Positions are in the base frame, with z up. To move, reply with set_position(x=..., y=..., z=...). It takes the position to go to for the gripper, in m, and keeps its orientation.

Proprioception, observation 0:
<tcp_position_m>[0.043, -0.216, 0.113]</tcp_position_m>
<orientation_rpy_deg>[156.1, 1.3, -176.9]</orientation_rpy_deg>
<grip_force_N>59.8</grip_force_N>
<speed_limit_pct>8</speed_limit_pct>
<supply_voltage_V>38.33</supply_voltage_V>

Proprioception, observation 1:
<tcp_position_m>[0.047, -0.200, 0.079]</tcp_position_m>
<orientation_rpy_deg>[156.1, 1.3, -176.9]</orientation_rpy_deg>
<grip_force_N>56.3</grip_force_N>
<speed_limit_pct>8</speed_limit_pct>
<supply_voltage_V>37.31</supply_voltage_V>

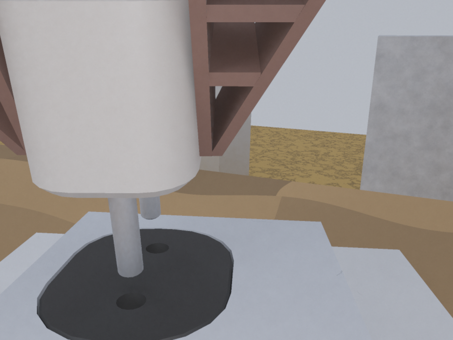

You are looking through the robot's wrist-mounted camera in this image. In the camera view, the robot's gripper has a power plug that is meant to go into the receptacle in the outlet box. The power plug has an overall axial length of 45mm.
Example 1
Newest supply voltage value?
37.31 V
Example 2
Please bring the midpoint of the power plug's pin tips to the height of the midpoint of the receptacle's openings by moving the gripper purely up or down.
set_position(x=0.047, y=-0.200, z=0.075)
